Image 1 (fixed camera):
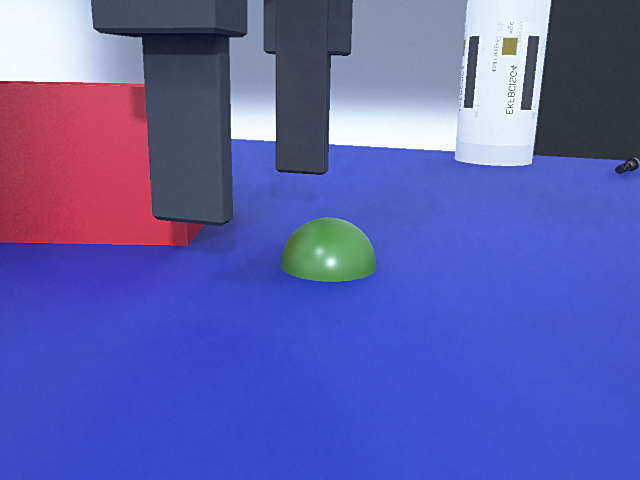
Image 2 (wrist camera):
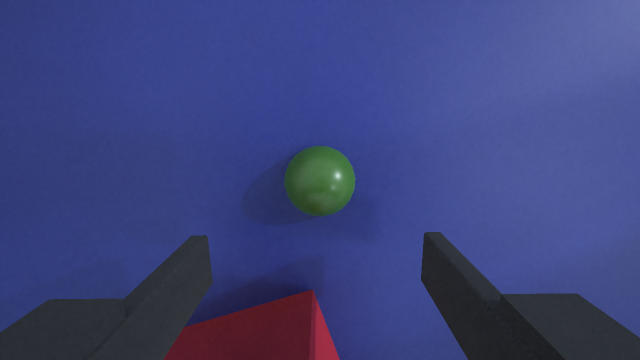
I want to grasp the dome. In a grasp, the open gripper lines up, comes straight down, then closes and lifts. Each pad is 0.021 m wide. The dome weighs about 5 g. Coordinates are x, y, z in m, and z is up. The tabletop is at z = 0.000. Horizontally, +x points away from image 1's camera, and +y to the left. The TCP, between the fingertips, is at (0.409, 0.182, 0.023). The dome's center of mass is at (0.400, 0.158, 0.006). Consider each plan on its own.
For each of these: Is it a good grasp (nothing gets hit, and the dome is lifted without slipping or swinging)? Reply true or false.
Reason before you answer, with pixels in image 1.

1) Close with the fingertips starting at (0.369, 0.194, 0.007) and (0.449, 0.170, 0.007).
Open fingertips: (201, 274) and (298, 212)
Their height above the table: 0.007 m
Way in: clear.
Between the pads: nothing. They close 0.001 m to the side of it.
Answer: false

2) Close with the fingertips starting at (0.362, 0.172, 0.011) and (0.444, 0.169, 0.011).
Open fingertips: (277, 268) and (301, 203)
Their height above the table: 0.011 m
Way in: clear.
The fingers overlap it by 0.004 m from their tips.
They meet a corner or a slope.
That's too steep for friction to hold.
Answer: false
